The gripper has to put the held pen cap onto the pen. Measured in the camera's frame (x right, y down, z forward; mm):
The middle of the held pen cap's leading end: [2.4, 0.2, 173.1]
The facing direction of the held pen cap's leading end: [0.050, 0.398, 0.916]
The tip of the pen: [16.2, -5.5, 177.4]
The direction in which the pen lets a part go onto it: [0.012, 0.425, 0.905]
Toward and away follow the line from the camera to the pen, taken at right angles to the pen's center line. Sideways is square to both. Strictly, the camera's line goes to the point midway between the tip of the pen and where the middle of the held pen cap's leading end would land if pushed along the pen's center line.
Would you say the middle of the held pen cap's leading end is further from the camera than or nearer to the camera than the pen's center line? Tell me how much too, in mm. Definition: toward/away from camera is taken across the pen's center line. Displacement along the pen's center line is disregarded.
8.3 mm nearer
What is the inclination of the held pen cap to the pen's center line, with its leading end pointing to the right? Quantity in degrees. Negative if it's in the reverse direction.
+2
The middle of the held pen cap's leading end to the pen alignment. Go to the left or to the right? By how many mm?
13.1 mm right
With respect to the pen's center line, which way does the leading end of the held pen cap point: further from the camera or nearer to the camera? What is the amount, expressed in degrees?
2 degrees further
